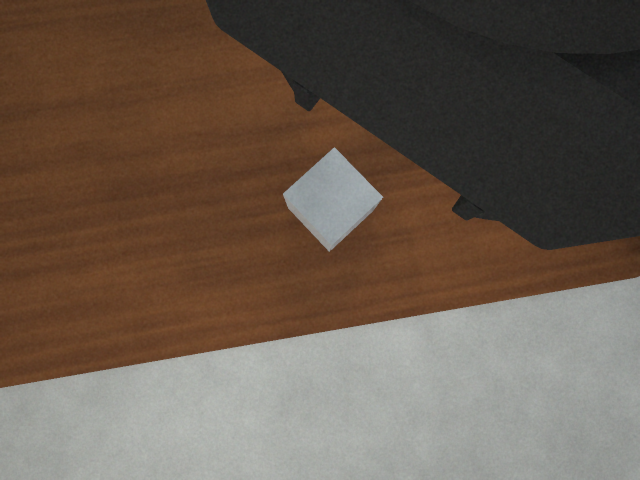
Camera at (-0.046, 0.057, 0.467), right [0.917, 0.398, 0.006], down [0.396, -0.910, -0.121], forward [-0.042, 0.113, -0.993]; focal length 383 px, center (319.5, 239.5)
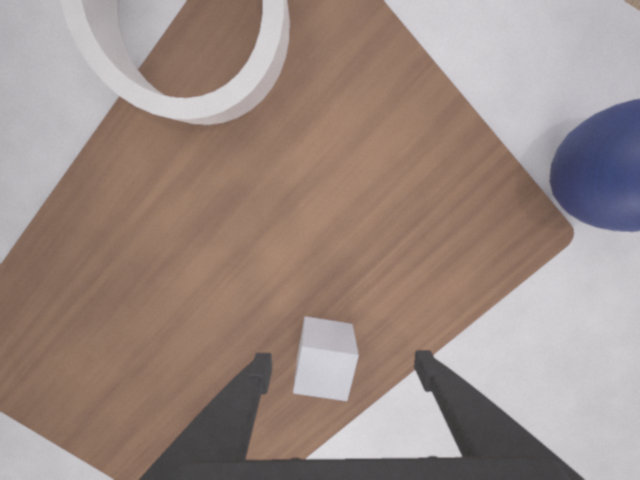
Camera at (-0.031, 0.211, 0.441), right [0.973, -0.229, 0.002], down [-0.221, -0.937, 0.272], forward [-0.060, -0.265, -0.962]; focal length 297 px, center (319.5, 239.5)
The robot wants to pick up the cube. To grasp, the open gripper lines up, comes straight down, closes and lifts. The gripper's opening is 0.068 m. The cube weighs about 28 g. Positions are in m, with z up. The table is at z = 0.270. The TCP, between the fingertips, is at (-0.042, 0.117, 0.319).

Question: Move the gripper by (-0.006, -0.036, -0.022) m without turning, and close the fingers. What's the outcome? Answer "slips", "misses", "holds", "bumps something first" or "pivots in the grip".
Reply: holds

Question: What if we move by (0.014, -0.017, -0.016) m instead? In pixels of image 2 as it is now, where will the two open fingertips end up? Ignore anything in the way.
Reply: (310, 363) and (436, 361)

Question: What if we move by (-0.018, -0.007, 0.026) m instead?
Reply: (223, 428) and (391, 425)

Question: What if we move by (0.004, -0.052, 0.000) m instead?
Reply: (306, 441) and (436, 440)
